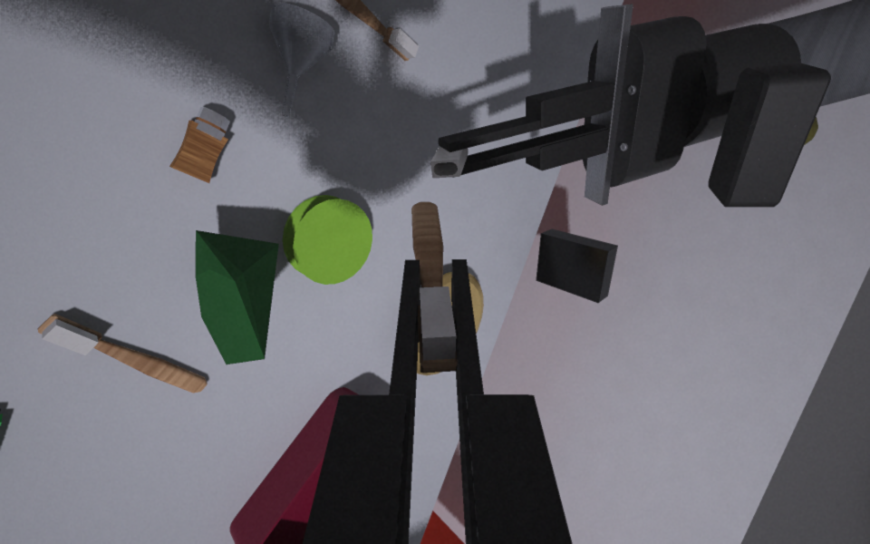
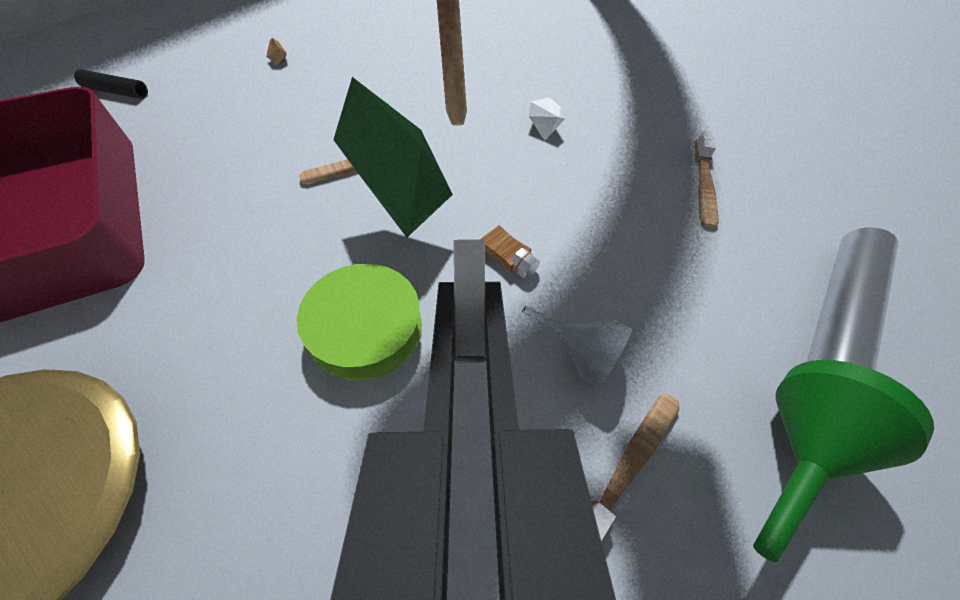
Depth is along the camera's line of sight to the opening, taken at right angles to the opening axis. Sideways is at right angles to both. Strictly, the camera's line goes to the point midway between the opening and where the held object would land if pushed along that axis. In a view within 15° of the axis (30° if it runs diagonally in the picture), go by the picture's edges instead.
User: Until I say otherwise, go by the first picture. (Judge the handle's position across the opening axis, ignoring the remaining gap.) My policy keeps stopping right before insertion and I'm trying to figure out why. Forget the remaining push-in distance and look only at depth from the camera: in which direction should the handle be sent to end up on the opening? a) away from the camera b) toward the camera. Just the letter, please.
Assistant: b

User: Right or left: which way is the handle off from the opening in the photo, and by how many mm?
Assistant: Left, 2.0 mm

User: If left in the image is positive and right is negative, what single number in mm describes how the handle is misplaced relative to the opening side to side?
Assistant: +2.0 mm

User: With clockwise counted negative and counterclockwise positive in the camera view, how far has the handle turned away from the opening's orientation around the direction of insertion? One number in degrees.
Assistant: -8°

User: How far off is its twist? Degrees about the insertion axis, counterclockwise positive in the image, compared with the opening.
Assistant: -8

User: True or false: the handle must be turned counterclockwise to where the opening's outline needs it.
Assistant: True

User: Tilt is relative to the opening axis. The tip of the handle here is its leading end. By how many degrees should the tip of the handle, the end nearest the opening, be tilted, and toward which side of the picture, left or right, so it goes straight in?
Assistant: 14° to the right

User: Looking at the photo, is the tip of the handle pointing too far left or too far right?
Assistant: It's pointing too far left.

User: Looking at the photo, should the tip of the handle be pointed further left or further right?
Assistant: It should be pointed further right.
